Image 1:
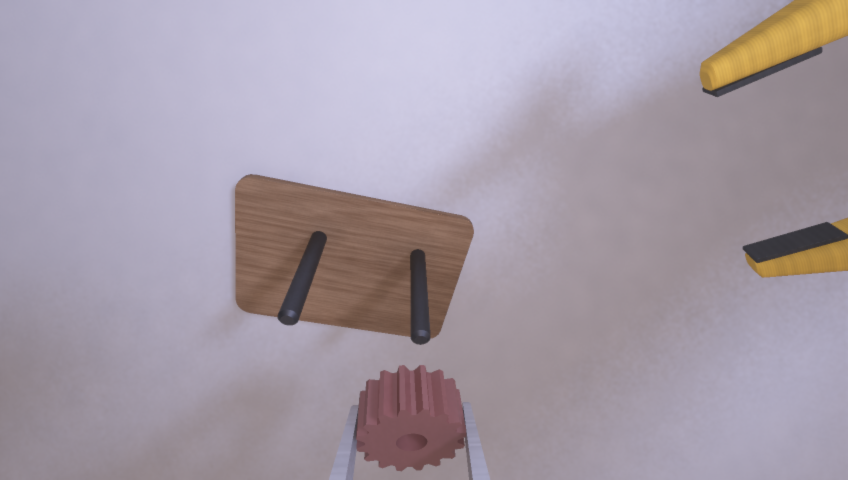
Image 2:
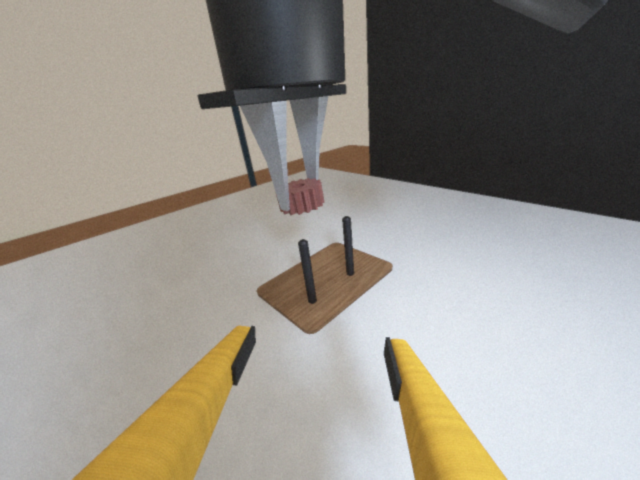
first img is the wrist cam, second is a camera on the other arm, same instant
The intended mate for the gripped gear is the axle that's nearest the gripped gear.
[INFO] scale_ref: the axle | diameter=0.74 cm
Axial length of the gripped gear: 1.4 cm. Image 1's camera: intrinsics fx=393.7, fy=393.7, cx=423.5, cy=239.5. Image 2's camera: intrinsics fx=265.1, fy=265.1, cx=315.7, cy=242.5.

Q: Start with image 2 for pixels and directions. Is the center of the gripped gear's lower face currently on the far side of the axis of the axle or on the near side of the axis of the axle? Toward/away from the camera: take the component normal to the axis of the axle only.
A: Far side
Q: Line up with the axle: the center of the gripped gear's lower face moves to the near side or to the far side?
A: Near side
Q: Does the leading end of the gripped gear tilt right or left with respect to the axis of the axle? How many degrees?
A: Right, 3°
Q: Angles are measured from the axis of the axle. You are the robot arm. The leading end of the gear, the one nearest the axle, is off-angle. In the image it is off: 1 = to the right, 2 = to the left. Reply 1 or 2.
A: 1
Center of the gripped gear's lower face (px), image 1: [409, 397]
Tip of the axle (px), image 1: [420, 340]
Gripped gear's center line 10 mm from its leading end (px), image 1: [411, 428]
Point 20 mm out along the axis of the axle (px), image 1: [422, 386]
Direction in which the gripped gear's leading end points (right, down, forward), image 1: [-0.07, -0.55, 0.83]
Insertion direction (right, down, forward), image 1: [-0.03, -0.51, 0.86]
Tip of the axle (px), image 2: [302, 240]
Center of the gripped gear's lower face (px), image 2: [302, 205]
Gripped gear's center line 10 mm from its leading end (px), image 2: [299, 191]
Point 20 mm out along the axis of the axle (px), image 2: [298, 214]
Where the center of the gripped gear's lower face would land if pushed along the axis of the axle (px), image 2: [307, 238]
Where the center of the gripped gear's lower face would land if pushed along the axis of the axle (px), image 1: [409, 337]
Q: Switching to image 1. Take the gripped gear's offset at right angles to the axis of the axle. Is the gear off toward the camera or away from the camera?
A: toward the camera
